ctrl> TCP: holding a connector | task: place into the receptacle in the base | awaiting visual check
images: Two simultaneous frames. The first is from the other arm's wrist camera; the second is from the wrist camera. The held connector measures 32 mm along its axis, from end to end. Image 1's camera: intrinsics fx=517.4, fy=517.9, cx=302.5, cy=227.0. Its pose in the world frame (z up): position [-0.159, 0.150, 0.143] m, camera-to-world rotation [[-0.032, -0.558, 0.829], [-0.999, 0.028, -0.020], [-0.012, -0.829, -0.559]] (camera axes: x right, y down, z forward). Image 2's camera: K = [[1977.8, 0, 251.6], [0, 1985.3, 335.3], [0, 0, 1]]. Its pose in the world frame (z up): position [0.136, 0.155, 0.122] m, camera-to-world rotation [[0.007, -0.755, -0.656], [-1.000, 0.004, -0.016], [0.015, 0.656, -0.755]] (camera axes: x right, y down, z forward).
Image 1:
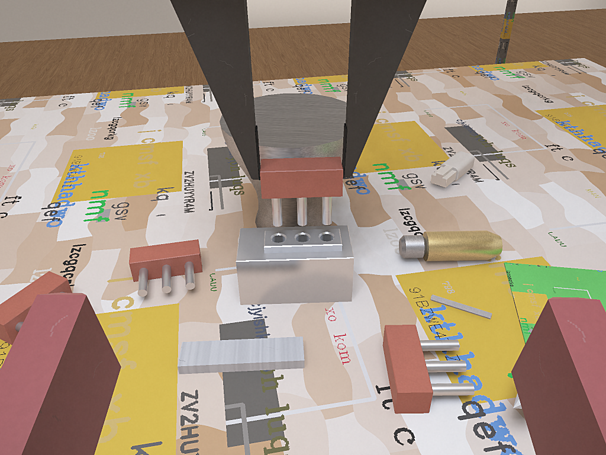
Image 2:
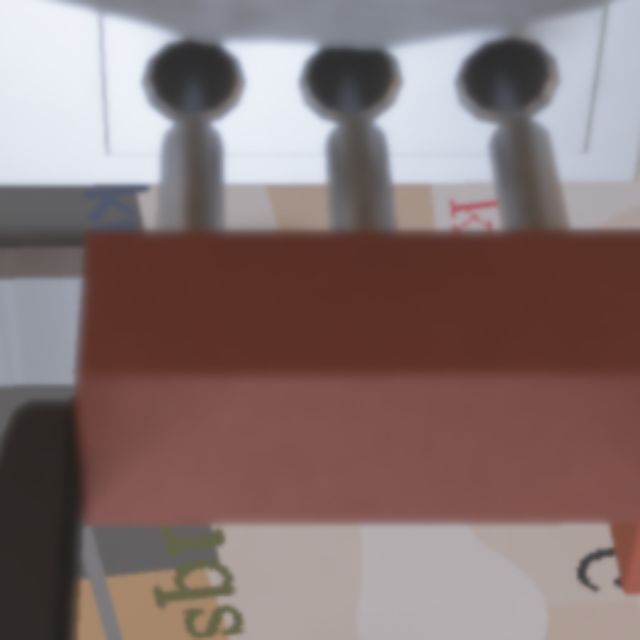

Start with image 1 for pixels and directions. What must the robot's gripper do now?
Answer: It's lined up and straight, so guide it straight in.
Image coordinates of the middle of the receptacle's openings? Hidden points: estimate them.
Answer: [302, 237]
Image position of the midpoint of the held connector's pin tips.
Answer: [302, 223]
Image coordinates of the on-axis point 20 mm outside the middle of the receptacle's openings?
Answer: [302, 202]
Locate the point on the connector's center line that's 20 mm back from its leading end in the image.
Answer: [301, 187]
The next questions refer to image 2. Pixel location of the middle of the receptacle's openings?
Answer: [350, 82]
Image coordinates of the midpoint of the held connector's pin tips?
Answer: [356, 145]
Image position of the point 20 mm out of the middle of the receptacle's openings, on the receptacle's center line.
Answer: [365, 245]
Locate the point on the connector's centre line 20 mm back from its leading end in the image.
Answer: [371, 323]
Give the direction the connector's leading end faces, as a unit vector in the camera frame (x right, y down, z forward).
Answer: [-0.01, -0.65, 0.76]
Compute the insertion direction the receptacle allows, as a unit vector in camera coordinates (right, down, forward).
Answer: [-0.01, -0.66, 0.76]
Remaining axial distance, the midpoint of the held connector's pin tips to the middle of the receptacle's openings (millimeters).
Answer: 8.3 mm
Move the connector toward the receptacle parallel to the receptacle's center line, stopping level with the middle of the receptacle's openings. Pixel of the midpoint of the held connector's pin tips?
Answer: [350, 81]
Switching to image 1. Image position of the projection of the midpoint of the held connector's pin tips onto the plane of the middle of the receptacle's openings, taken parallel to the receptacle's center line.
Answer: [302, 237]
